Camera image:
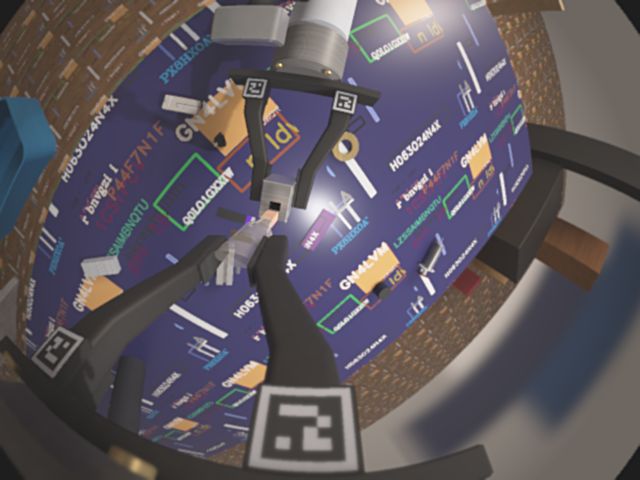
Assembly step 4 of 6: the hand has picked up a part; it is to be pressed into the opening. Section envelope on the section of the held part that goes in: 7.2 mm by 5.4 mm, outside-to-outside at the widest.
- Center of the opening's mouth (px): (274, 206)
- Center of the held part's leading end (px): (272, 215)
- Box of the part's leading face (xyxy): [266, 210, 278, 219]
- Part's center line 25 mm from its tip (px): (261, 227)
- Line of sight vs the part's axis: 22 deg
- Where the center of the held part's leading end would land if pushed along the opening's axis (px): (273, 213)
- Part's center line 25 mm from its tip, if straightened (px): (264, 228)
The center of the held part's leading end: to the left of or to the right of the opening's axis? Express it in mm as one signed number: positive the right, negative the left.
-1.1
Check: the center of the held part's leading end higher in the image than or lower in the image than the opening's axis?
Lower
